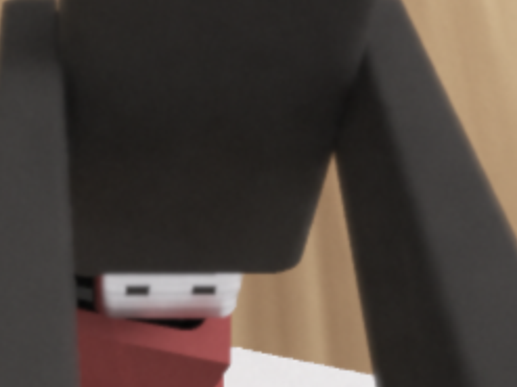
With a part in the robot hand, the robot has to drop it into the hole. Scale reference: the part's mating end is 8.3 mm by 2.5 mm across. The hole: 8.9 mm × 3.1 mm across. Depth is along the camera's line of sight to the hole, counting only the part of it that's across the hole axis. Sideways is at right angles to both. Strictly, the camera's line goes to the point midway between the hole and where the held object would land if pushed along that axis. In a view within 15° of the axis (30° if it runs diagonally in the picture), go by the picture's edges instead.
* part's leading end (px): (163, 300)
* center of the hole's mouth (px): (132, 296)
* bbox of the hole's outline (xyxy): [58, 262, 206, 330]
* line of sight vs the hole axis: 32°
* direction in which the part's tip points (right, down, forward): [0.01, 0.68, 0.73]
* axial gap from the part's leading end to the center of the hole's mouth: 0.9 mm
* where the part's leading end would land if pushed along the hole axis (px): (159, 307)
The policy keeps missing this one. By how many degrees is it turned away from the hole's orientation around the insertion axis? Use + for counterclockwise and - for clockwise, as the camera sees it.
7°
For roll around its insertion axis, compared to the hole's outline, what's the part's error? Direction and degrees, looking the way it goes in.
Counterclockwise 7°
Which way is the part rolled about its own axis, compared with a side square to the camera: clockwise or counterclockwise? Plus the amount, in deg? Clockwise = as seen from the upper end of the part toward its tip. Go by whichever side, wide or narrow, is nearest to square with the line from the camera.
13° counterclockwise
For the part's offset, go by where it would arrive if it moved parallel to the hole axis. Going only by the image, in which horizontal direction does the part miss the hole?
Rightward
